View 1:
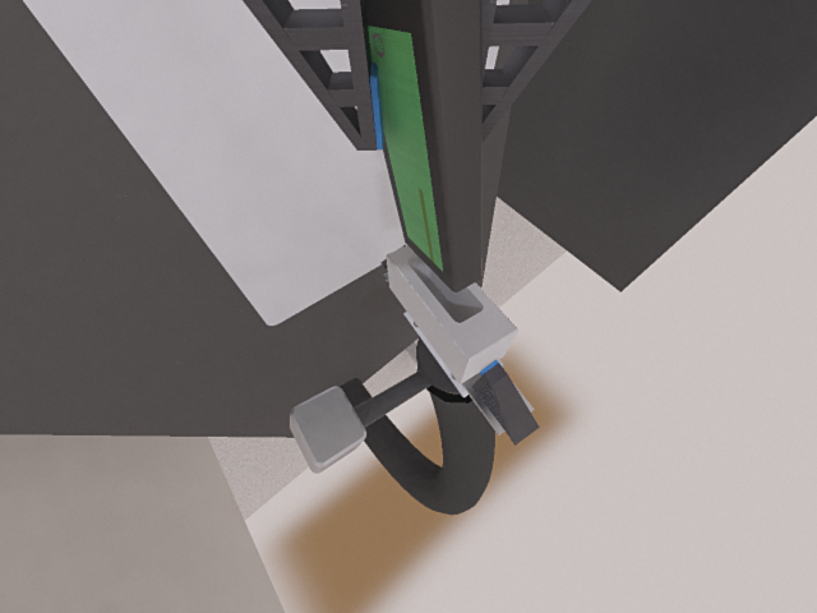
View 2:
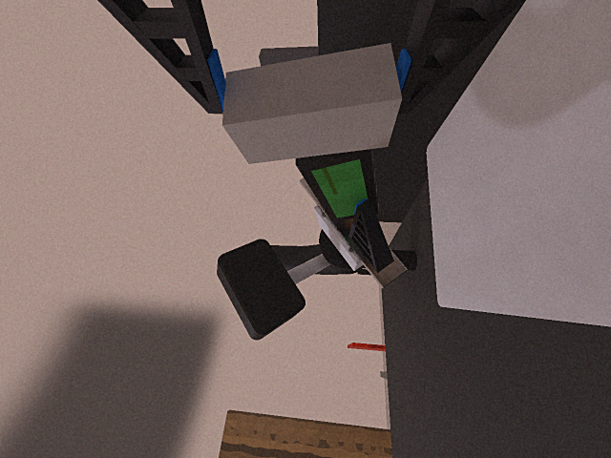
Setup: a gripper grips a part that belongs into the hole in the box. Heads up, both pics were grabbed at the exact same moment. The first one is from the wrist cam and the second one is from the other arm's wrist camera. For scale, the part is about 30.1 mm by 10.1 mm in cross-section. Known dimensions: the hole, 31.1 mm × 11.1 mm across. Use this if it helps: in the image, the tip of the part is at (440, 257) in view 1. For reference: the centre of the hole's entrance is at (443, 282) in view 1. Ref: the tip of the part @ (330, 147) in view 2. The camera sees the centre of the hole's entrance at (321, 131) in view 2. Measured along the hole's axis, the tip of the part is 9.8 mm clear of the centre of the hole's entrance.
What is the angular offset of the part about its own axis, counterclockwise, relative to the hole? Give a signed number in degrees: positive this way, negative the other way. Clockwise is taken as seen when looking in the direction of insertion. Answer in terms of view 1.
-1
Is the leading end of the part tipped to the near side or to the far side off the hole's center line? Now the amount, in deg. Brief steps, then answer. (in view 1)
If it were straight, the part would be seen about 42° from end-on
It's seen about 48° from end-on
Its back end leans 48 - 42 = 6° to the far side, so its leading end points to the near side
Answer: 6° to the near side
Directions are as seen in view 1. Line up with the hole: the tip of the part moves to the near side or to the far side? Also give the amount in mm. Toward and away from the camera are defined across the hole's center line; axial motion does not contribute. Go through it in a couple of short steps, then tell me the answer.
View 1: leading end at (440, 257), hole at (443, 282)
View 2: leading end at (330, 147), hole at (321, 131)
Let g be the gap along the axis, d the offset away from view 1's camera, and s the offset to the right in view 1
s ≈ -1.8 mm
In view 1 it looks 7.6 mm out along the axis: 0.6 g + 0.8 d + 0.01 s = 7.6
In view 2 it looks 6.3 mm out along the axis: 0.63 g - 0.47 d - 0.62 s = 6.3
Solving: g = 9.8 mm, d = 2.1 mm
Answer: 2.1 mm to the near side
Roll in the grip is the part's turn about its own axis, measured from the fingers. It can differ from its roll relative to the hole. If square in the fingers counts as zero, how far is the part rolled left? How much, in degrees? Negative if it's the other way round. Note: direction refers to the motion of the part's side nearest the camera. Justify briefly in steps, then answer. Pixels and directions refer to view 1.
Across its leading end, its midline runs from (426, 265) to (453, 250)
Square in the fingers, that would run from (424, 259) to (456, 255)
So it's rolled about 30° right
Answer: -30
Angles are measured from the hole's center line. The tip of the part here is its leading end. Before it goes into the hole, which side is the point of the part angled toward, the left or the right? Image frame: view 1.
It's angled toward the right.
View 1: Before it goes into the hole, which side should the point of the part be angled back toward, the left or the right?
It should be angled back toward the left.
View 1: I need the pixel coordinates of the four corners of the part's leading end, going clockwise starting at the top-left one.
(403, 241), (428, 228), (484, 277), (455, 294)
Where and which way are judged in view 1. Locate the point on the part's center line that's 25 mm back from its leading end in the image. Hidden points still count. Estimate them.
(430, 184)
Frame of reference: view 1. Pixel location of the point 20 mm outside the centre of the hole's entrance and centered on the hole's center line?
(448, 239)
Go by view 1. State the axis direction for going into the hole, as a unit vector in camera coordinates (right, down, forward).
[0.02, 0.54, 0.84]
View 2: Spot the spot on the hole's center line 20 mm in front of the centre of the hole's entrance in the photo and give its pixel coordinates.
(325, 162)
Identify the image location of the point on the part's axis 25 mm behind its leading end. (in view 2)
(342, 180)
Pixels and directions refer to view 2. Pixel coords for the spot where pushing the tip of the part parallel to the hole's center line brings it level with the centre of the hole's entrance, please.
(329, 130)
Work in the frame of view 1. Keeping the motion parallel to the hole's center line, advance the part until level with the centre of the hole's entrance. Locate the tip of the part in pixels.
(438, 277)
